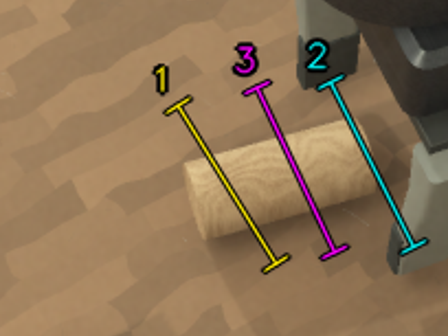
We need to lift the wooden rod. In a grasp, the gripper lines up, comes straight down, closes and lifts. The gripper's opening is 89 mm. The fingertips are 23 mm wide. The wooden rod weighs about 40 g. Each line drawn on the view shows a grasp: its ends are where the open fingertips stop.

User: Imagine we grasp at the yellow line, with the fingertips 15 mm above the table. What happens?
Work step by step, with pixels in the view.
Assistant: Open fingertips: (178, 105) and (276, 263)
Way in: clear.
The fingers overlap it by 19 mm from their tips.
Width at the pads: 39 mm
Once gripped, the pads press on it head-on.
Weight: about 40 g
Center of mass: (279, 178), 20 mm horizontally from the middle of where it's gripped
The pads can hold that.
Answer: It's held firmly, and lifts cleanly.
